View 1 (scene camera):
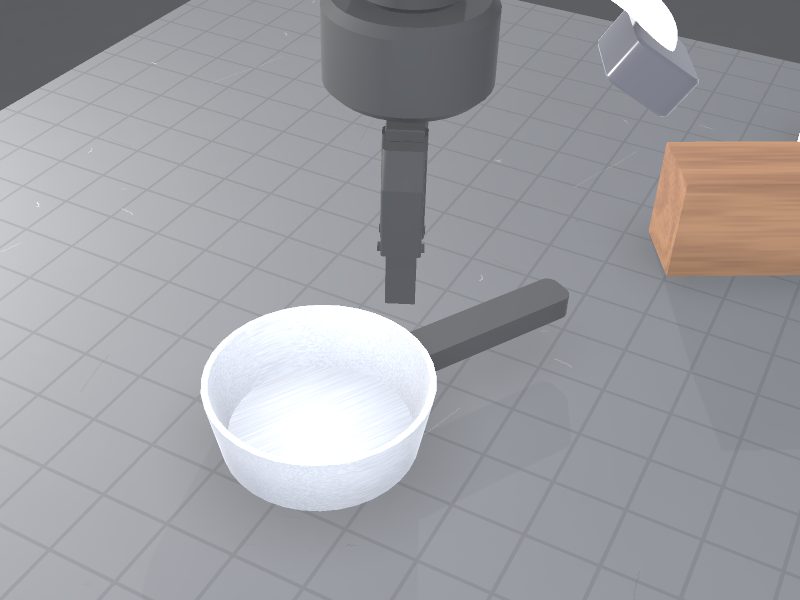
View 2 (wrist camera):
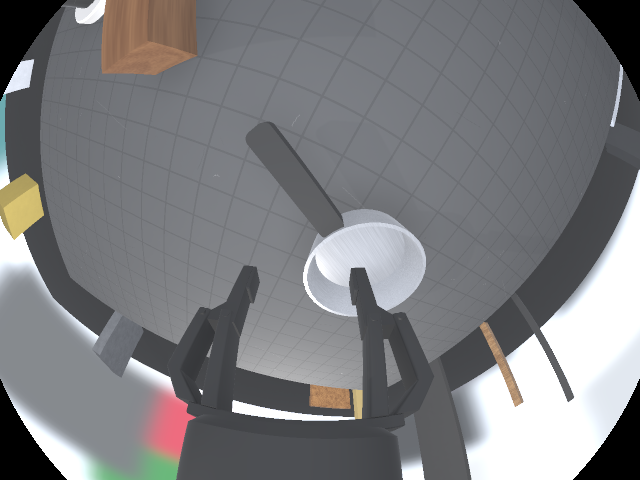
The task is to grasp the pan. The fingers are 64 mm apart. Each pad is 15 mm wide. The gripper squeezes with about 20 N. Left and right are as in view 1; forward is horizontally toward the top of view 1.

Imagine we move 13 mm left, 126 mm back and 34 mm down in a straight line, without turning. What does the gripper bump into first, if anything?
Nothing
